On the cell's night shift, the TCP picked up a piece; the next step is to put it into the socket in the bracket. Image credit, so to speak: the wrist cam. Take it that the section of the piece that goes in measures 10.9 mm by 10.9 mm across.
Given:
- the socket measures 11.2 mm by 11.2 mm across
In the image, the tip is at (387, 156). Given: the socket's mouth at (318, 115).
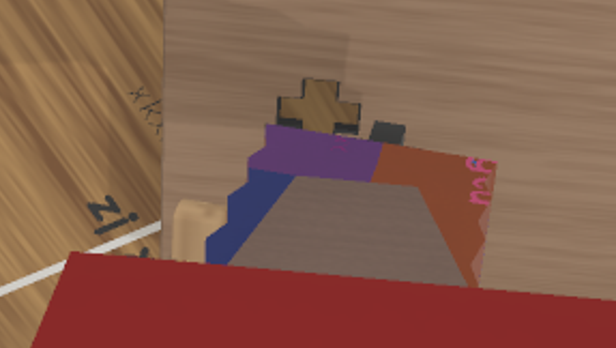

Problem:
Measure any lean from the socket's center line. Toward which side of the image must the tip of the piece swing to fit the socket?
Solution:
Left
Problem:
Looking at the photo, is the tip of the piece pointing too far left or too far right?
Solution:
It's pointing too far right.
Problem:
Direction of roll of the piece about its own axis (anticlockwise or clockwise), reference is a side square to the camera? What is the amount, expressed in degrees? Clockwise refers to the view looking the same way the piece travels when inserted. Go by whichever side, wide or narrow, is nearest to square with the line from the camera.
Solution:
10 degrees anticlockwise
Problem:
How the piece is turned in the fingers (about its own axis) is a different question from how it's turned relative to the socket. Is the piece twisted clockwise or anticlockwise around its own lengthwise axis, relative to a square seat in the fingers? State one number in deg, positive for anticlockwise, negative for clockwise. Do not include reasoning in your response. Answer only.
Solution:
0
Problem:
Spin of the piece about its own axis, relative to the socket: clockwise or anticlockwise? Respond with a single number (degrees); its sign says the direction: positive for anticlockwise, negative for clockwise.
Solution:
0
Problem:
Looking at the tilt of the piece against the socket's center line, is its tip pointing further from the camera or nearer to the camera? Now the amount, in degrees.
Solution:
3 degrees further
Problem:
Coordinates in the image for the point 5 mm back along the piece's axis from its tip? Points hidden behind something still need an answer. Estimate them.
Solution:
(381, 175)
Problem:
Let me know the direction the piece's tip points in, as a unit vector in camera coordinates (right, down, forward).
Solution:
[0.15, -0.37, 0.92]
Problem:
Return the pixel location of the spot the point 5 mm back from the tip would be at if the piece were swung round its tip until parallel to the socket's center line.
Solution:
(385, 177)
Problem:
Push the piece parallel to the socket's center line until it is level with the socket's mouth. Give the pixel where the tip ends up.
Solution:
(389, 120)
